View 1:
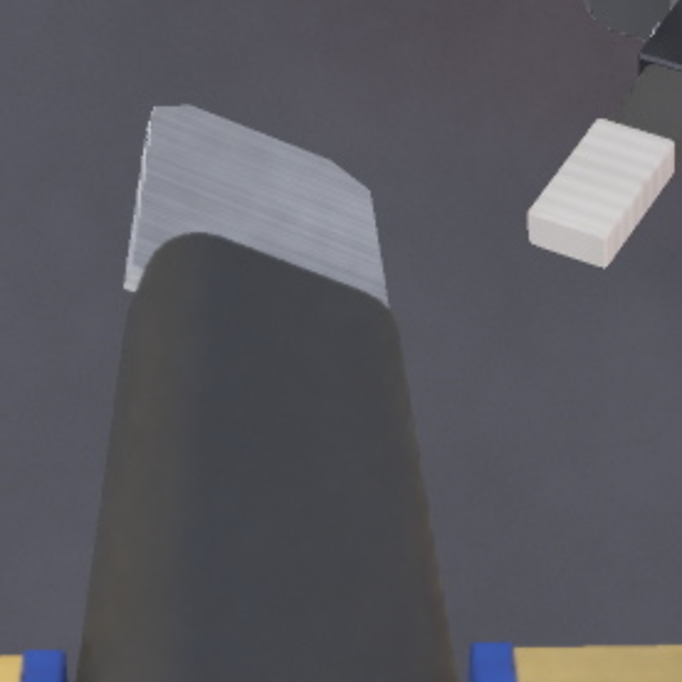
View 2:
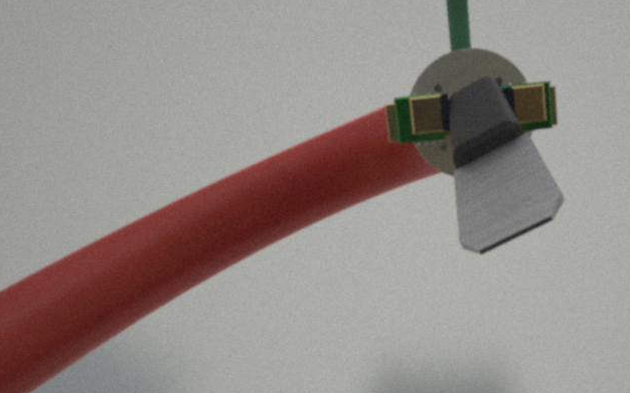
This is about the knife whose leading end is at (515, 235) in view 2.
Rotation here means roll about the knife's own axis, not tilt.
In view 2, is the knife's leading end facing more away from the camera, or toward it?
Toward

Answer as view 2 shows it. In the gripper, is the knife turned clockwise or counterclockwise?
Counterclockwise

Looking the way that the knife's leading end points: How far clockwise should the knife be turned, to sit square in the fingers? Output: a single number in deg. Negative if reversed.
-22.9
